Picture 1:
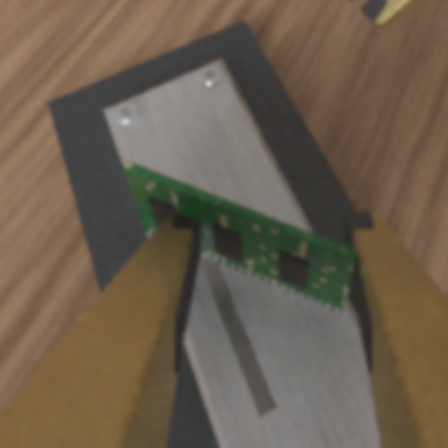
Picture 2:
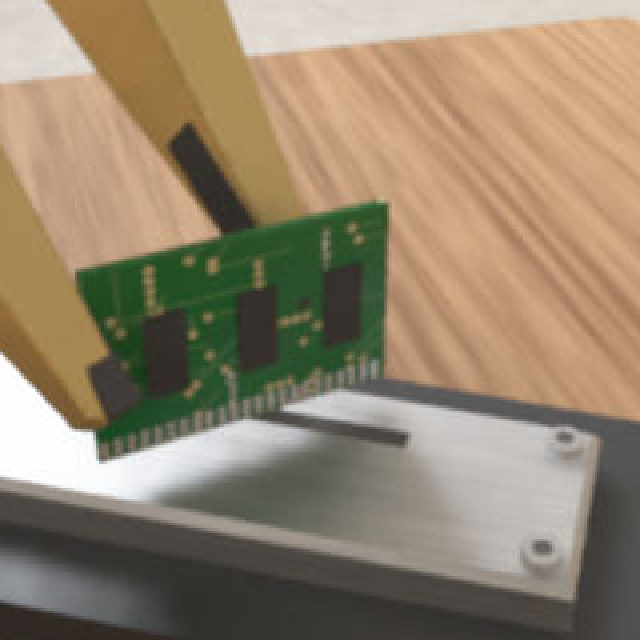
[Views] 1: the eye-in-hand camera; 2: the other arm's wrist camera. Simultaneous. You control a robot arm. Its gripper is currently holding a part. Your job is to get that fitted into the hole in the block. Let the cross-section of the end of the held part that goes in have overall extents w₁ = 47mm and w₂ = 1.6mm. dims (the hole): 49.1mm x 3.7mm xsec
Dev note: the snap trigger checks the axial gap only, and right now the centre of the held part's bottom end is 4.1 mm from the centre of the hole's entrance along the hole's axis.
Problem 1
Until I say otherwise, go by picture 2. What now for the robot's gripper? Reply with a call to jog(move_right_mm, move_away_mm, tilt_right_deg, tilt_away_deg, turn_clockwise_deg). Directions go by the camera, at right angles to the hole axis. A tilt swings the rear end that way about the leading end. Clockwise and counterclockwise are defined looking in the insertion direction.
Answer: jog(2.0, 5.1, 0, 0, 42)

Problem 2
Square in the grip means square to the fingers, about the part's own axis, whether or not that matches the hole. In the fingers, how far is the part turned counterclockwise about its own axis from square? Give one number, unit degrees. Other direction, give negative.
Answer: -21
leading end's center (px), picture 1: (240, 268)
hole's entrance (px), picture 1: (218, 287)
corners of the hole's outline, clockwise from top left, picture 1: (172, 191), (185, 184), (276, 406), (260, 417)
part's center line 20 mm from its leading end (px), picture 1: (237, 234)
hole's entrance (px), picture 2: (261, 413)
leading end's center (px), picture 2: (248, 415)
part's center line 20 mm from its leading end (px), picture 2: (244, 311)
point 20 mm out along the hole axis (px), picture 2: (257, 312)
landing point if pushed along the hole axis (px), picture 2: (248, 435)
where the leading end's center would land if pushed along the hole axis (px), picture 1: (241, 274)

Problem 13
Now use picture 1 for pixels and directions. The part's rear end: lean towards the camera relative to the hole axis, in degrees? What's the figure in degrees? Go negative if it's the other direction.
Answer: 0
